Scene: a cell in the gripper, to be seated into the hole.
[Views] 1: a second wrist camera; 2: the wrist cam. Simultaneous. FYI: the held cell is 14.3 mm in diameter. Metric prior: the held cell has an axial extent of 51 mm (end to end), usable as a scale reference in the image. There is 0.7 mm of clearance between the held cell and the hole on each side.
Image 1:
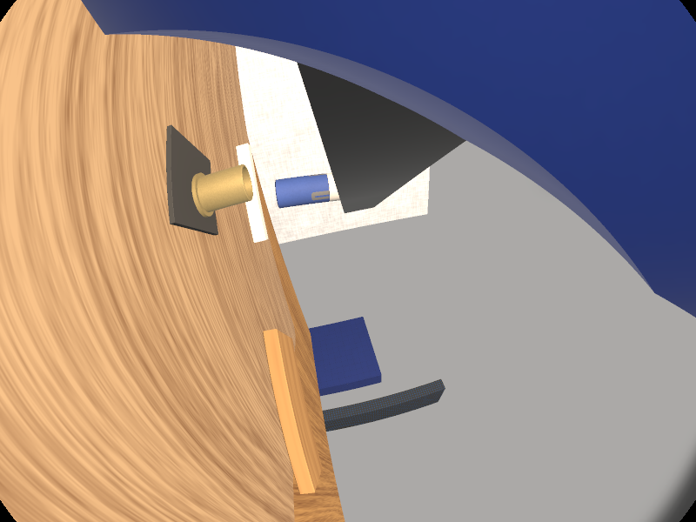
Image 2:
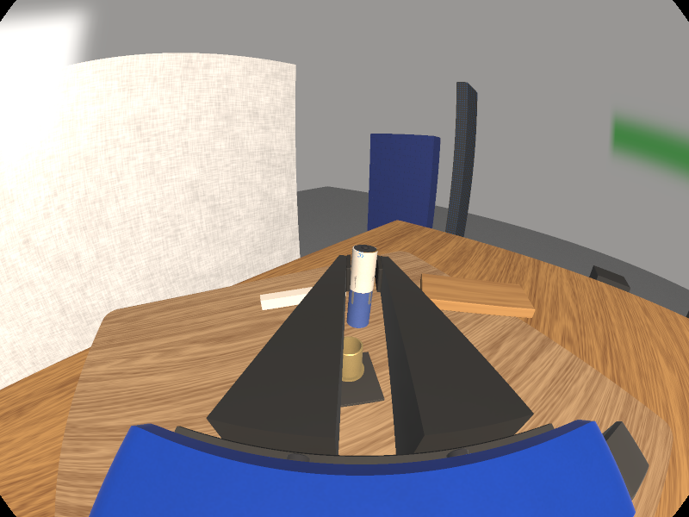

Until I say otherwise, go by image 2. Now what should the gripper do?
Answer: Swing the cell's tail end 3° left and 4° closer to the camera, pivoting on its tip. Shift the cell 4.8 mm left and 9.5 mm closer to the camera. Then push it straight in.
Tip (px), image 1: (277, 194)
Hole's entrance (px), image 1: (247, 182)
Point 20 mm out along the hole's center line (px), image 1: (288, 172)
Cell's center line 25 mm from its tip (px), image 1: (327, 187)
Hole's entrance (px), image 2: (349, 345)
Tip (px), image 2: (357, 322)
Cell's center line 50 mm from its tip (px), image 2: (365, 248)
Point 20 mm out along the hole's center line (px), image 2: (349, 321)
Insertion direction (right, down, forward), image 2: [-0.01, 0.91, 0.42]
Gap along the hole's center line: 11.9 mm
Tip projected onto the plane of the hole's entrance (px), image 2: (356, 335)
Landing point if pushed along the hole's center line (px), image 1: (254, 199)
